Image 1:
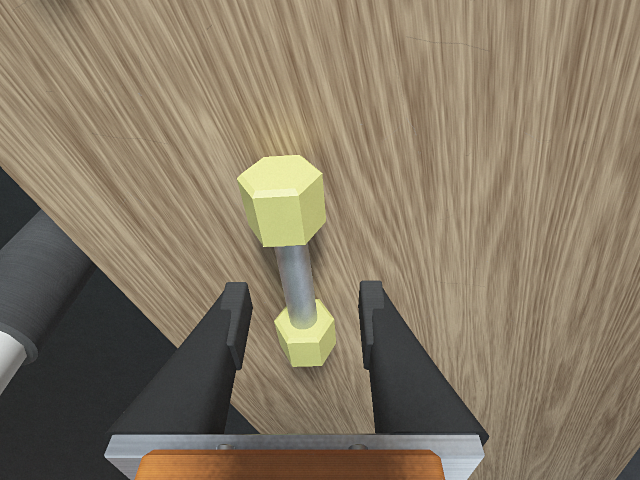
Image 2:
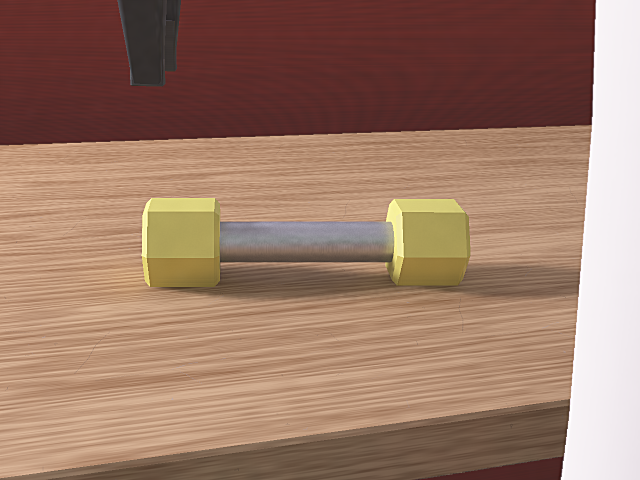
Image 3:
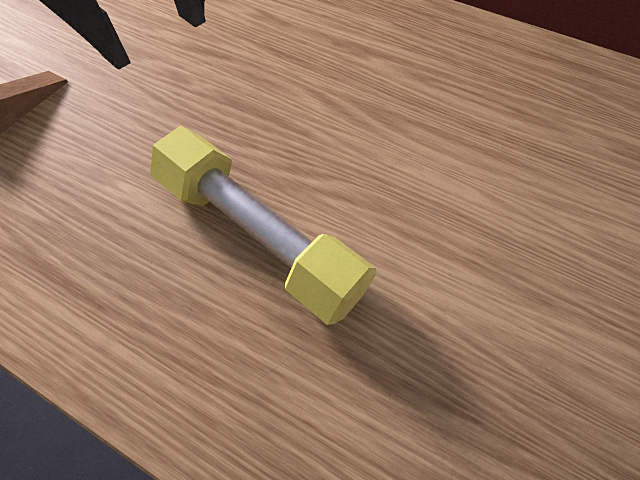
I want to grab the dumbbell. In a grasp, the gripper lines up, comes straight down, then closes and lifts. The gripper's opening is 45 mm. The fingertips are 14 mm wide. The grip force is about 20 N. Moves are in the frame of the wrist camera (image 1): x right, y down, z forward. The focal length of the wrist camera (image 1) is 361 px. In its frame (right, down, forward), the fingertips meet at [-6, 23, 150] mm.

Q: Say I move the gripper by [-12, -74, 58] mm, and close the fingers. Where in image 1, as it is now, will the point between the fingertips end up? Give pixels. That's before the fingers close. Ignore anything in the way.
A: [288, 150]

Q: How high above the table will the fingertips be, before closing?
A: 22 mm

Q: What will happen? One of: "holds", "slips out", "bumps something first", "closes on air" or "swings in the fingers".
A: closes on air
